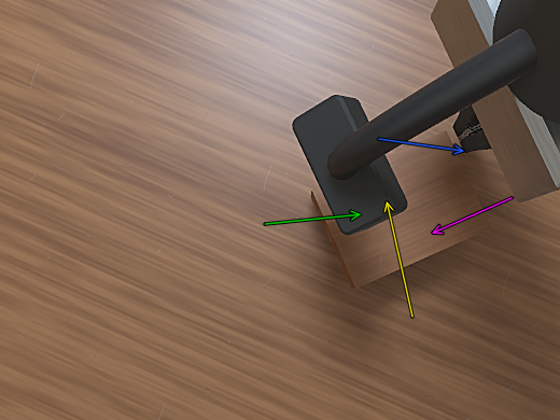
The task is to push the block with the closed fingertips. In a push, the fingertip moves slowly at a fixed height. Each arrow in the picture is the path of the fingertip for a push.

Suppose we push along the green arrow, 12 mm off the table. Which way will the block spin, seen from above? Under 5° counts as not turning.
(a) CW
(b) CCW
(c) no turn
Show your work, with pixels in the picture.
The push goes from [264, 224] to [359, 214].
In the picture, it goes mostly right.
The center of mass is at [397, 211].
The push's line passes through the center of mass.
Pushing right, through the center of mass, slides it with almost no turn.
Answer: c
